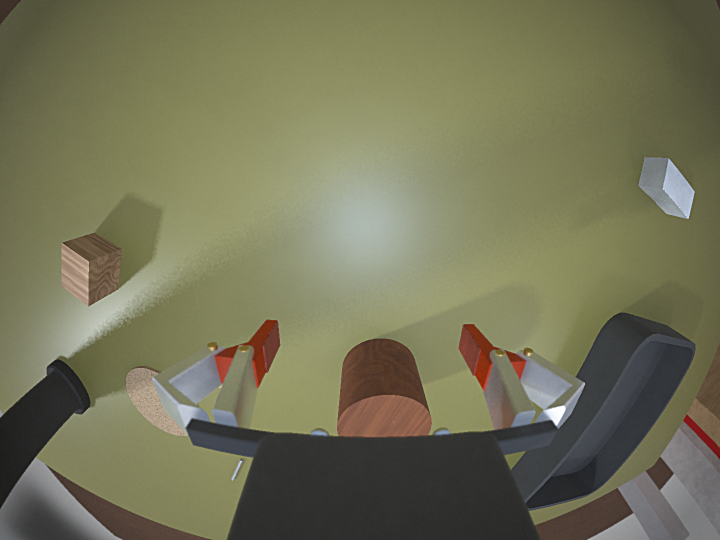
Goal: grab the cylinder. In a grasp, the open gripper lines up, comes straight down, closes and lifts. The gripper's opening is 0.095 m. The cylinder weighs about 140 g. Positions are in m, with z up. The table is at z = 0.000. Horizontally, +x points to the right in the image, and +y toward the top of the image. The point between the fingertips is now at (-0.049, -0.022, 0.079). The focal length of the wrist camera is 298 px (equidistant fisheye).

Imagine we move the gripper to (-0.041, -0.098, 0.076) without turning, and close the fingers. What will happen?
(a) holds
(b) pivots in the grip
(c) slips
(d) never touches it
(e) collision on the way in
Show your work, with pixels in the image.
Open fingertips: (309, 430) and (451, 429)
Their height above the table: 0.076 m
Way in: clear.
Between the pads: nothing. They close 0.005 m short of it.
Answer: d

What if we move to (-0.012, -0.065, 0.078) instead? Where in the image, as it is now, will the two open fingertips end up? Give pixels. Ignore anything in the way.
(351, 397) and (502, 391)

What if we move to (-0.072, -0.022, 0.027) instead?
(266, 295) and (404, 299)

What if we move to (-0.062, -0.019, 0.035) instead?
(276, 295) and (421, 299)

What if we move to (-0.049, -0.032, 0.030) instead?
(299, 311) and (438, 314)

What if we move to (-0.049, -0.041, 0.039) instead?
(297, 329) and (438, 332)

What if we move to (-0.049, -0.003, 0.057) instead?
(285, 283) and (452, 288)

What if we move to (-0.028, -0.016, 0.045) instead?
(326, 297) and (476, 300)
